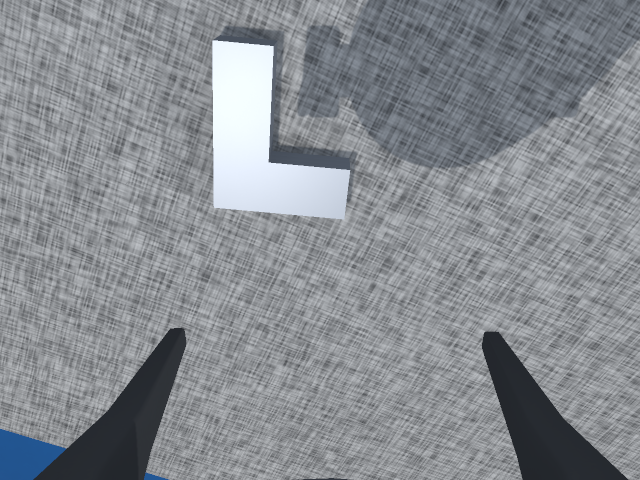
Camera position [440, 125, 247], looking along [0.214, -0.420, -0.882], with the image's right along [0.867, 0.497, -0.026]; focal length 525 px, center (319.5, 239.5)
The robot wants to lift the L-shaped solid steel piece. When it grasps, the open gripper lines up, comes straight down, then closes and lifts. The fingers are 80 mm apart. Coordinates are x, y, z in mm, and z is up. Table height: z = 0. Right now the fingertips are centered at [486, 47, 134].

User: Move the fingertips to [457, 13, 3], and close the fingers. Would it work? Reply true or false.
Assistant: false
